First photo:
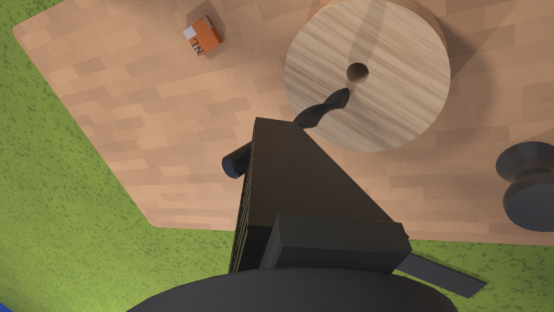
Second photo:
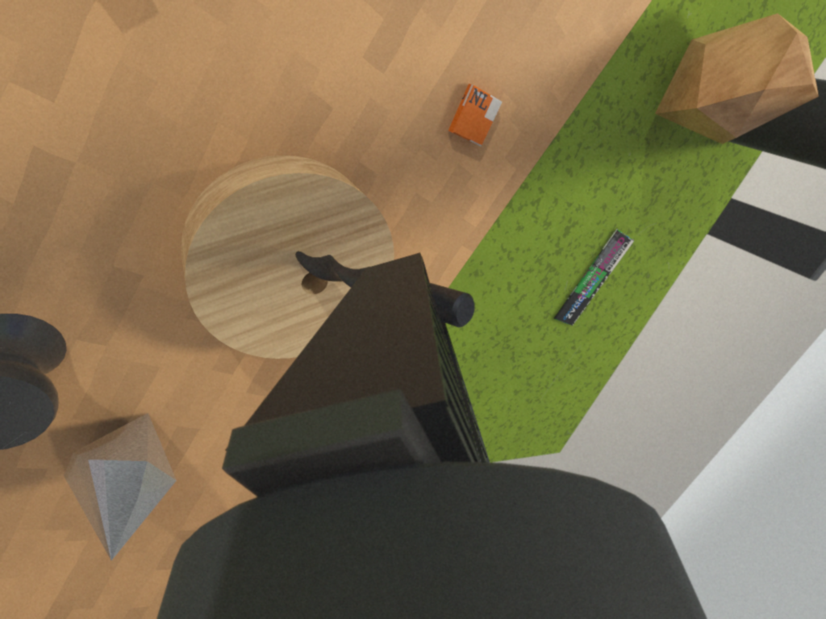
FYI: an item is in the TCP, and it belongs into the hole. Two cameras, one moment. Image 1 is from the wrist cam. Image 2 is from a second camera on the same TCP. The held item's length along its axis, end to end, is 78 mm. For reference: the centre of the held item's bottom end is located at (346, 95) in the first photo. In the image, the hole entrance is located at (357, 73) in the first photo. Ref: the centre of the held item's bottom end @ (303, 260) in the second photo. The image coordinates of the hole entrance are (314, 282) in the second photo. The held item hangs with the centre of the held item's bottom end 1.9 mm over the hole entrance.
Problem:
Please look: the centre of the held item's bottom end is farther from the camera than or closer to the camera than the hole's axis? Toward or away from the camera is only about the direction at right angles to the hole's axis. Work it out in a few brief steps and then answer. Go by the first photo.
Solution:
The first photo: leading end at (346, 95), hole at (357, 73)
The second photo: leading end at (303, 260), hole at (314, 282)
Let g be the gap along the axis, d the offset away from the first photo's camera, and s the offset to the right in the first photo
s ≈ -1.0 mm
In the first photo it looks 12.0 mm out along the axis: 0.4 g + 0.92 d + 0.01 s = 12.0
In the second photo it looks -9.3 mm out along the axis: 0.55 g - 0.84 d + 0.02 s = -9.3
Solving: g = 1.8 mm, d = 12.3 mm
So: farther

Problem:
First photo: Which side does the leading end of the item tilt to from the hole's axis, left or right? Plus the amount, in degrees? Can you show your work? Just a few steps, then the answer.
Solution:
Leading end at (346, 95)
50 mm back along its center line: (279, 137)
If it were straight, that would be at (322, 152)
The difference has a component of 46.3 px left
At about 2.48 px/mm, that's 46.3 / 2.48 = 18.7 mm
Its back end leans asin(18.7 / 50) = 22° that way, so its leading end points right
So: right, 22°

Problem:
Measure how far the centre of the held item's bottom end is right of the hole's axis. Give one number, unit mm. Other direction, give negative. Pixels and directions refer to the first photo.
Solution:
-1.0

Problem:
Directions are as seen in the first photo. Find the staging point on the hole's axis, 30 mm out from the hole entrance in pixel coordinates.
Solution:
(346, 101)

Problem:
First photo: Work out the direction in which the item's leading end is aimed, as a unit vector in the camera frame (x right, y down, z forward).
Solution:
[0.67, -0.45, 0.58]

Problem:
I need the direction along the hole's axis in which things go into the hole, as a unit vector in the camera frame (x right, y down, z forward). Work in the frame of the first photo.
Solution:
[0.34, -0.58, 0.74]

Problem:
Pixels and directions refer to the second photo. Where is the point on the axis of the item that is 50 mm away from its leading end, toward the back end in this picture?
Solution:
(393, 288)

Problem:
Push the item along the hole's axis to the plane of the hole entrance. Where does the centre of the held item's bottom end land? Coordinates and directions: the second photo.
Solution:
(302, 257)

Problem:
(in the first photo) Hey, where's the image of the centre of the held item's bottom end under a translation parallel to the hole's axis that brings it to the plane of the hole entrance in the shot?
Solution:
(346, 94)

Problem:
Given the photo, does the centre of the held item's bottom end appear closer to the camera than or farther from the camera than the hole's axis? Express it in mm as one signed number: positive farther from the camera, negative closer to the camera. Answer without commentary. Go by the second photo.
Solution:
-12.4

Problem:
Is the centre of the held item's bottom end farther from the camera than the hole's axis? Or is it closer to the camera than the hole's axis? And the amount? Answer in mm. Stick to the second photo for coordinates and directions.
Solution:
closer, 12.4 mm
